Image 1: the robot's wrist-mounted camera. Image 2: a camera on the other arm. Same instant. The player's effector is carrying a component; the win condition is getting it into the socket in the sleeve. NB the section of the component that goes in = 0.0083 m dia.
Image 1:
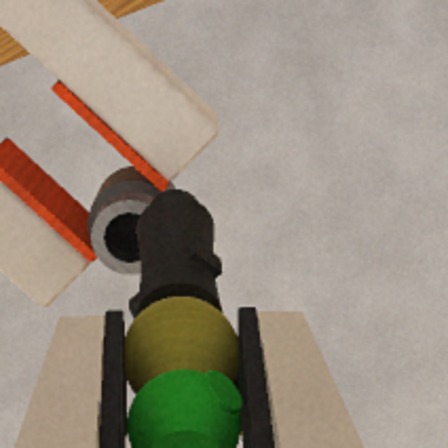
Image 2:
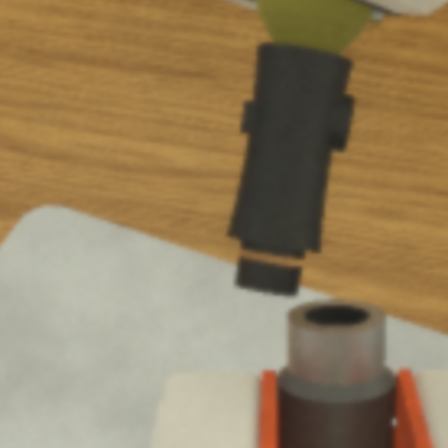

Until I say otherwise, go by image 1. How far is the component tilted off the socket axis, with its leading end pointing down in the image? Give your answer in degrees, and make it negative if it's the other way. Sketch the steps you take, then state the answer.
Leading end at (174, 210)
50 mm back along its center line: (183, 415)
If it were straight, that would be at (162, 307)
The difference has a component of 114.4 px down in the image
At about 7.71 px/mm, that's 114.4 / 7.71 = 14.8 mm
Its rear end leans asin(14.8 / 50) = 17° that way, so its leading end points up in the image
Answer: -17

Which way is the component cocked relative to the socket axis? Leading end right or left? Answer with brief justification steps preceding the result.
Leading end at (174, 210)
50 mm back along its center line: (183, 415)
If it were straight, that would be at (162, 307)
The difference has a component of 21.2 px right
At about 8.31 px/mm, that's 21.2 / 8.31 = 2.6 mm
Its rear end leans asin(2.6 / 50) = 3° that way, so its leading end points left
Answer: left

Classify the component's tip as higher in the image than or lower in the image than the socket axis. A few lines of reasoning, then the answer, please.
Leading end at (174, 210), socket at (129, 237)
Gap along the axis ≈ 2.8 mm
Pushed straight in, it lands at (175, 206)
Its miss has a component of 32.0 px up in the image
Scale that way ≈ 5.91 px/mm
Offset = 32.0 / 5.91 = 5.4 mm
Answer: higher
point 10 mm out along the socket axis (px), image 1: (125, 254)
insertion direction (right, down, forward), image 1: [0.05, -0.33, 0.94]
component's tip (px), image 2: (265, 291)
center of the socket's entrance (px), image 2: (336, 315)
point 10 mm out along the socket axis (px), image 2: (337, 239)
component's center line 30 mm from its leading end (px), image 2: (305, 51)
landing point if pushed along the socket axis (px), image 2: (266, 311)

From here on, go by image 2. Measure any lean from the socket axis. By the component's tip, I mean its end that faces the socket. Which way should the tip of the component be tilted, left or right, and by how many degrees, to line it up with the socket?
Right, 10 degrees

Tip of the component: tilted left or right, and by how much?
Left by 10°
